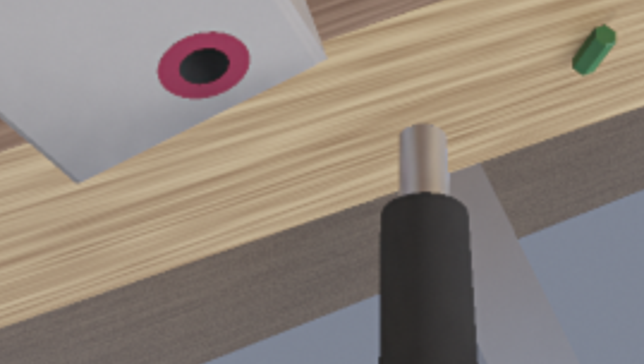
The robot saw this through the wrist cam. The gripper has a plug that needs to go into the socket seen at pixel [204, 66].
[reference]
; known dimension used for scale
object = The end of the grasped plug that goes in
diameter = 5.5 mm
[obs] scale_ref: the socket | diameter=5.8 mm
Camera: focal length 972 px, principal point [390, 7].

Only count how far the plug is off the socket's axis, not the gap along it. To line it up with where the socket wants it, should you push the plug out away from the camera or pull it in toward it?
Pull in
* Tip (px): [422, 133]
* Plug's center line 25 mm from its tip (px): [427, 343]
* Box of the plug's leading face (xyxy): [405, 122, 438, 143]
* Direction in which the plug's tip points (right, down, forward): [0.00, -0.72, 0.70]
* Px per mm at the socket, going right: 8.9
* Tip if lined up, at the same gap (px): [225, 148]
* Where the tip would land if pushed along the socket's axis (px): [388, 57]
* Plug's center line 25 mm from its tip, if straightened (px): [508, 326]
